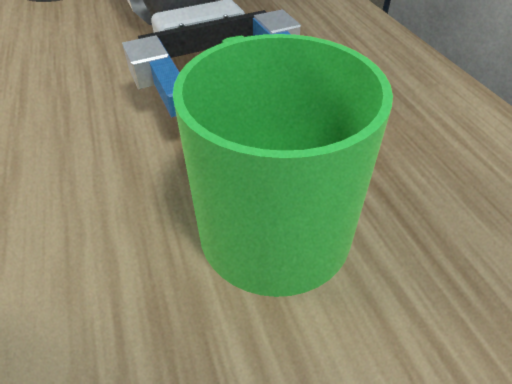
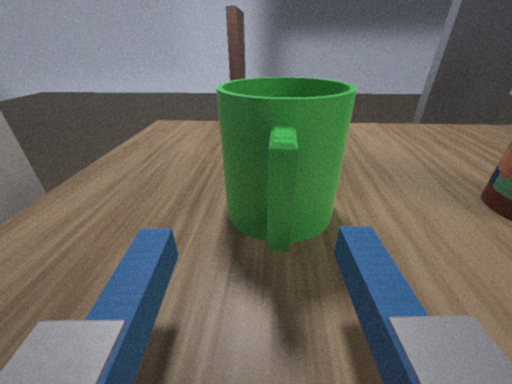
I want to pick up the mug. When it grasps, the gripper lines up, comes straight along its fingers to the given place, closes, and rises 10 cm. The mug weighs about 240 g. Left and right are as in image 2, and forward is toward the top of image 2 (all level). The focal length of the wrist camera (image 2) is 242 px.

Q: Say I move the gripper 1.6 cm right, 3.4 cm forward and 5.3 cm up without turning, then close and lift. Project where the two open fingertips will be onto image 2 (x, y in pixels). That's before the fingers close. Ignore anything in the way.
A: (210, 102) and (368, 100)

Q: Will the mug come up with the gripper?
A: No.

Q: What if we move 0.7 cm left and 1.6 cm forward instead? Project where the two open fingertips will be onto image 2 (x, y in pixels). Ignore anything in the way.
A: (171, 218) and (313, 217)

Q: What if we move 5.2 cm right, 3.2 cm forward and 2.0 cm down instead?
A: (282, 227) and (400, 226)

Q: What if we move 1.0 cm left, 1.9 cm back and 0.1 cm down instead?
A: (137, 275) and (323, 273)
